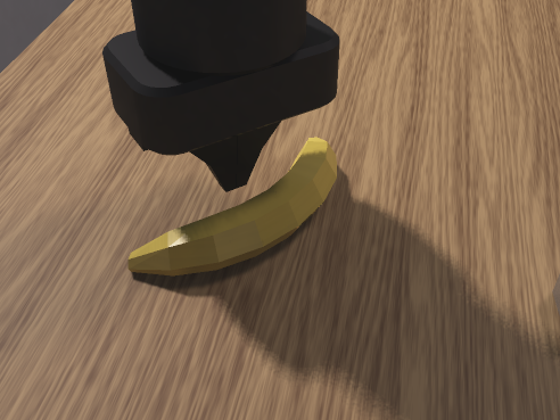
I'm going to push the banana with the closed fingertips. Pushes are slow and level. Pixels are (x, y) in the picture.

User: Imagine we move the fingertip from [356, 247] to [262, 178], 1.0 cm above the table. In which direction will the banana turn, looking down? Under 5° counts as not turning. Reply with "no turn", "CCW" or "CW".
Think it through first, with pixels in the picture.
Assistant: In the picture, it goes mostly left.
The center of mass is at [266, 208].
The push's line passes above the center of mass.
Pushing left, above the center of mass, turns it counterclockwise.
Answer: CCW
